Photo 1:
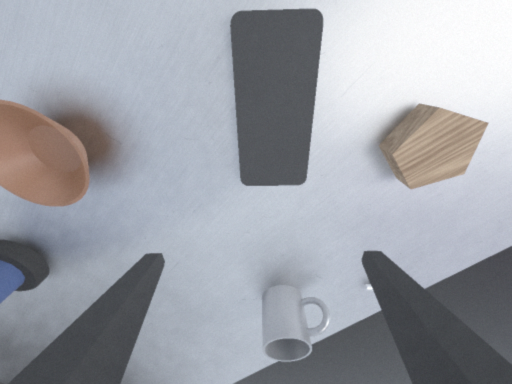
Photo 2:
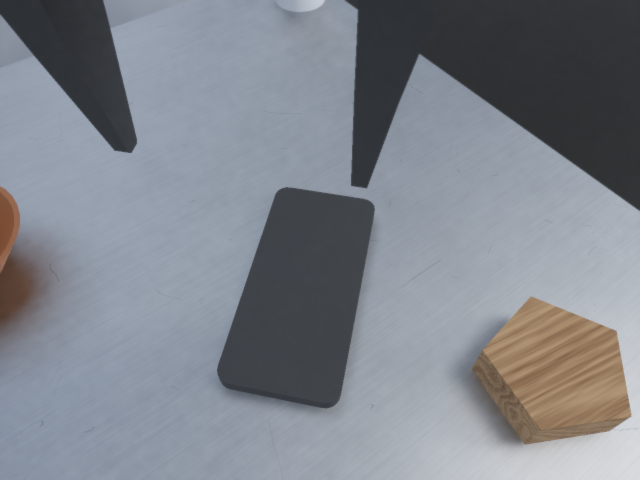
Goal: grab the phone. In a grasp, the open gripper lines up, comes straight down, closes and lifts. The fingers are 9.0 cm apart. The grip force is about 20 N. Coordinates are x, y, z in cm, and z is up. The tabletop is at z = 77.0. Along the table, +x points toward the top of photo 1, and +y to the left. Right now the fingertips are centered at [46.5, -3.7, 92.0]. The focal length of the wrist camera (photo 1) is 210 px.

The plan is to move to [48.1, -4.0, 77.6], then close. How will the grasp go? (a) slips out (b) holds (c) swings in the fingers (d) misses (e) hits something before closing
e

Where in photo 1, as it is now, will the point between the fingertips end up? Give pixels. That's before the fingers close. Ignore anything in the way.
[263, 135]

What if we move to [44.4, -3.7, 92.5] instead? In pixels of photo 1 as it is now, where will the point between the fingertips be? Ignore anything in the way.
[261, 294]

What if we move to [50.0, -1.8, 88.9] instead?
[223, 158]

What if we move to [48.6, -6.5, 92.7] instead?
[338, 229]

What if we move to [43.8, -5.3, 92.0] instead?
[293, 293]
